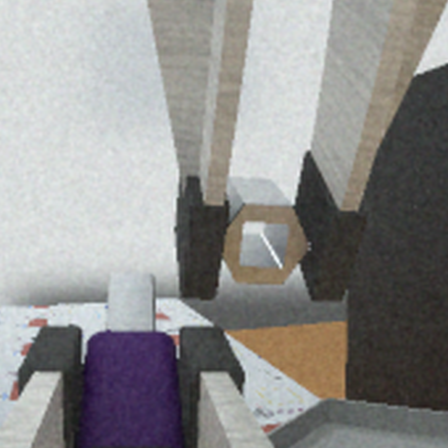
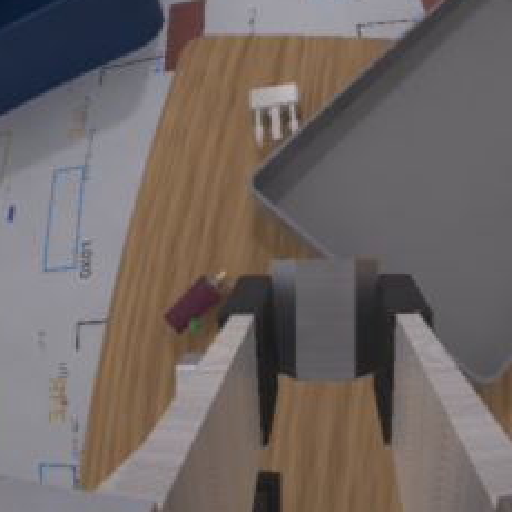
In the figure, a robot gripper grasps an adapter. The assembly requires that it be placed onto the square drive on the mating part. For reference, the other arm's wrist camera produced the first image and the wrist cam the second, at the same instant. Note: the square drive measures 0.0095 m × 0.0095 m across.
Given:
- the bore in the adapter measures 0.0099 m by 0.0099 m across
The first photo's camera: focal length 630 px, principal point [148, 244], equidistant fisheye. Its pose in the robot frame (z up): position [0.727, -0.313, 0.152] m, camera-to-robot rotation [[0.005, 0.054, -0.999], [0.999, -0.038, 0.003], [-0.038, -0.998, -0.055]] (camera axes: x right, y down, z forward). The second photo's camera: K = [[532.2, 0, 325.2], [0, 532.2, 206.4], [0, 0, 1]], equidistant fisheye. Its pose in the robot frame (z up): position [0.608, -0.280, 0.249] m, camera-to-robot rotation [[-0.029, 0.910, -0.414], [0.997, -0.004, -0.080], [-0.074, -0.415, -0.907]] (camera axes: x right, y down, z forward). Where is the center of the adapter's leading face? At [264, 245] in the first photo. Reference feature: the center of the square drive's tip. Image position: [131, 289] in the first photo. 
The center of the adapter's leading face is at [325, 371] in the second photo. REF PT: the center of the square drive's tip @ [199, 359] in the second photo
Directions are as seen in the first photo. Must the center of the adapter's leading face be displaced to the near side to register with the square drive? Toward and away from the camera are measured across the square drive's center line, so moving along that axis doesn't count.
No
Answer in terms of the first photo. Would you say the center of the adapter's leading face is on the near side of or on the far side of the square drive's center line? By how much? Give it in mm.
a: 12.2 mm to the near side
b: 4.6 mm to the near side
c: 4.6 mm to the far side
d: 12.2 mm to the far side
b
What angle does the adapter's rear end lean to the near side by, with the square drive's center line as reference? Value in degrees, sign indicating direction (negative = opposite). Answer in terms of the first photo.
-10
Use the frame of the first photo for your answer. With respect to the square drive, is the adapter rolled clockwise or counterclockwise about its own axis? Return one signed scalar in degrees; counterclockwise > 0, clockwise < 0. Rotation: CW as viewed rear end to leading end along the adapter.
2
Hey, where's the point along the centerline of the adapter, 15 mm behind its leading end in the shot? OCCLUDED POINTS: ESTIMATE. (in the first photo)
[251, 223]
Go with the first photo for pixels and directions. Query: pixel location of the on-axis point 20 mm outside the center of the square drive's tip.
[131, 242]
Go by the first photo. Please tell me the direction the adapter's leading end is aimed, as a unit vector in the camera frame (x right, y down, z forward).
[0.03, 0.35, -0.94]
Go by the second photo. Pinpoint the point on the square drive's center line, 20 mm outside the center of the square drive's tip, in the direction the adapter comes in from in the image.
[194, 271]
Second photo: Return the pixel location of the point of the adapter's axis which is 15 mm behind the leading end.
[325, 296]
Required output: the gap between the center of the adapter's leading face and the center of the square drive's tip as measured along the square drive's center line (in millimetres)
1.7
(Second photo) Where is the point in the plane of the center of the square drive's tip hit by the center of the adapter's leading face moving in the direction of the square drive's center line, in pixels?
[325, 379]
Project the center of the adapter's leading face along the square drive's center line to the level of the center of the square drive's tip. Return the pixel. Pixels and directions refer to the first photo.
[265, 249]
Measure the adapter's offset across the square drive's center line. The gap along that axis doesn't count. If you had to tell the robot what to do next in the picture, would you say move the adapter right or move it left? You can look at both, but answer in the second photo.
I'd say move it left.
